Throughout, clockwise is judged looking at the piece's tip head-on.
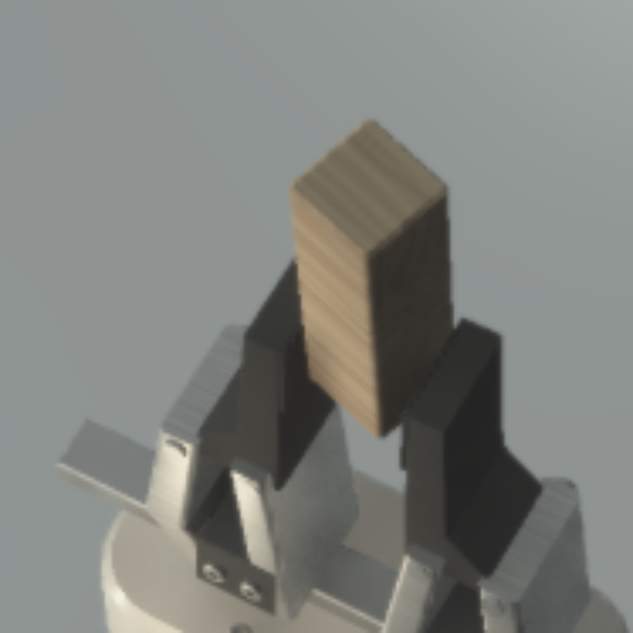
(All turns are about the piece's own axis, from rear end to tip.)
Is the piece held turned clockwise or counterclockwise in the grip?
Clockwise

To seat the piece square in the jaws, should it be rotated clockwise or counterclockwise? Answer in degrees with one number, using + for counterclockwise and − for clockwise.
17.7
